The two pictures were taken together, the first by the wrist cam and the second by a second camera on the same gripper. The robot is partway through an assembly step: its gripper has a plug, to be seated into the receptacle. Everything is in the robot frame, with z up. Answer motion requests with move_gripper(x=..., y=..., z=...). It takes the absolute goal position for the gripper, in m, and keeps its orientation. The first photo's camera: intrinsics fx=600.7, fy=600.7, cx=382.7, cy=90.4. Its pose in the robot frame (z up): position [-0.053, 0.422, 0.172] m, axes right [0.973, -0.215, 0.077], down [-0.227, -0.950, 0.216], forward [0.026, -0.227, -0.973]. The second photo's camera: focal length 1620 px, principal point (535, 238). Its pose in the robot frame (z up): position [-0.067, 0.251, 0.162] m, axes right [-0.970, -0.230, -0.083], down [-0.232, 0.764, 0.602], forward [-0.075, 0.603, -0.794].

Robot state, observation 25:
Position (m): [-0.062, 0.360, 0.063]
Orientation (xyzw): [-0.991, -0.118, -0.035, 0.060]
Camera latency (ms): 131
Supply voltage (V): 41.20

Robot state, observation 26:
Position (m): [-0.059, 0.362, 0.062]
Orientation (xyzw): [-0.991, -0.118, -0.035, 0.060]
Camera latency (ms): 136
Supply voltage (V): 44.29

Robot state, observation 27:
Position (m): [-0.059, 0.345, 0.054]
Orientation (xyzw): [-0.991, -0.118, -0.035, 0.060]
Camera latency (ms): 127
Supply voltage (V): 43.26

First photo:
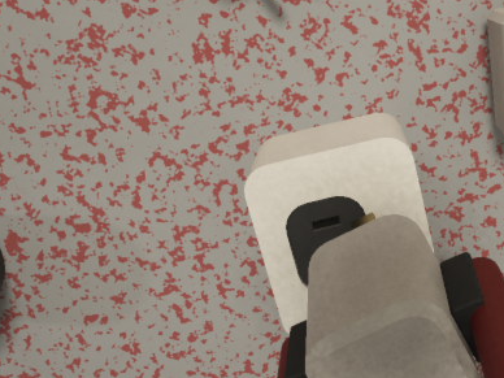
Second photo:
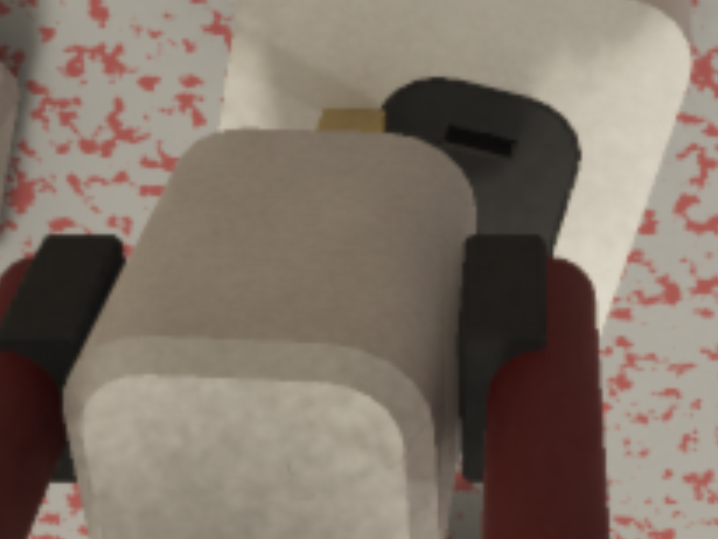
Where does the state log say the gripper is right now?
[-0.059, 0.345, 0.054]
